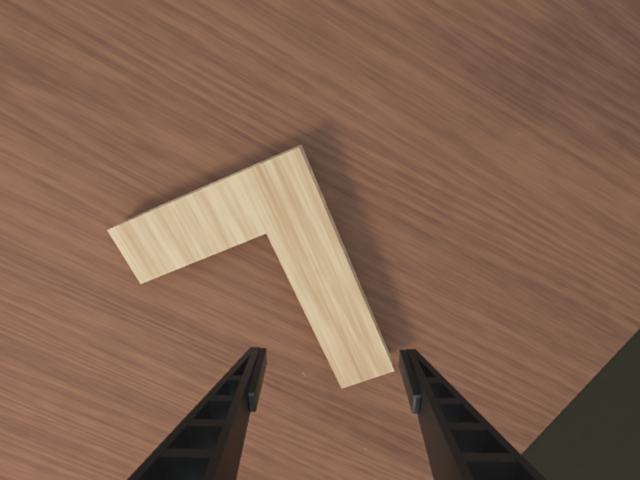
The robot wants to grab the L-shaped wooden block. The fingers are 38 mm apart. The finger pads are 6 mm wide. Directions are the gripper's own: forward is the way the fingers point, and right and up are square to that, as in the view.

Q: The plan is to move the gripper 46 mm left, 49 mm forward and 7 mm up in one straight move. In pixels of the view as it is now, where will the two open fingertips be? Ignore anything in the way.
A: (170, 266) and (264, 267)

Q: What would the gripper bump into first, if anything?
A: Nothing

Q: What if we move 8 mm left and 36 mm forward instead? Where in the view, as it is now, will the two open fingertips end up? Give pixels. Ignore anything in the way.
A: (259, 297) and (359, 298)

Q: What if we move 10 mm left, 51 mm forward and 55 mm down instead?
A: (267, 389) and (349, 390)
